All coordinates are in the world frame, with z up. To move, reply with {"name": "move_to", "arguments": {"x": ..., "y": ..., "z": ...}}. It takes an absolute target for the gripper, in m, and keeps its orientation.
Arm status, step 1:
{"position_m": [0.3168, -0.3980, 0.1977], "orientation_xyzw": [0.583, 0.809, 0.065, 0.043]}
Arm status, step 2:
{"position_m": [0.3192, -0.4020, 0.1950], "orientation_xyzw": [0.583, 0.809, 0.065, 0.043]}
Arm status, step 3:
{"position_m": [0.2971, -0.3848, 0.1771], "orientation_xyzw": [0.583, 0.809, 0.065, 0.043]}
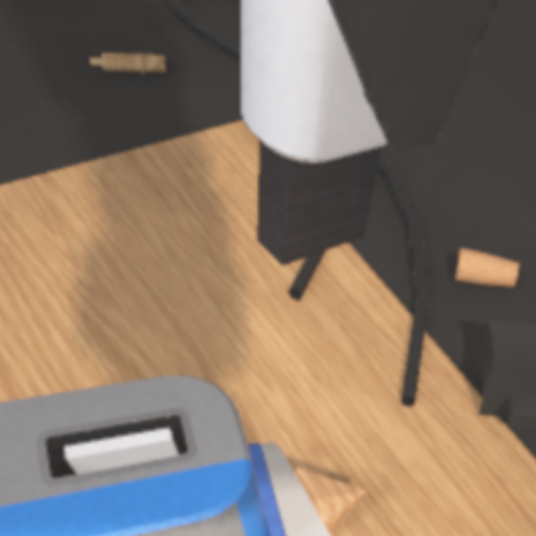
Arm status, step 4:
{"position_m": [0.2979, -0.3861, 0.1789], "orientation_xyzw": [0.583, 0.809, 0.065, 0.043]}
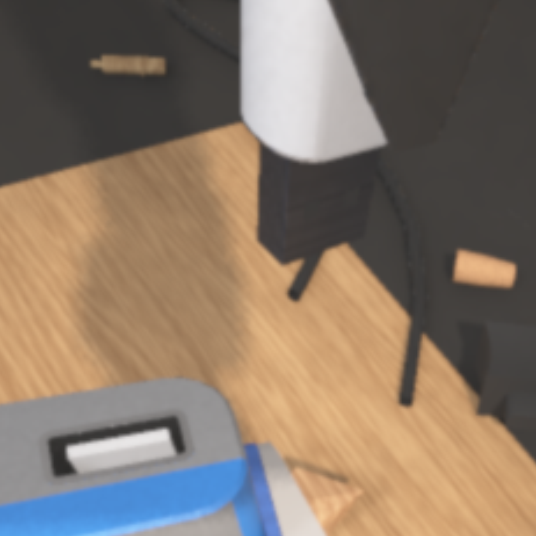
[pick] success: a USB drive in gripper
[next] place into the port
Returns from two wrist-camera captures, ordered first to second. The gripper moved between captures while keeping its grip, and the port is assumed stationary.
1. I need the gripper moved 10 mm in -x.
{"name": "move_to", "arguments": {"x": 0.2879, "y": -0.3861, "z": 0.1789}}
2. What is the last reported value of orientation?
[0.583, 0.809, 0.065, 0.043]
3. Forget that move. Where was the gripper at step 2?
[0.3192, -0.4020, 0.1950]
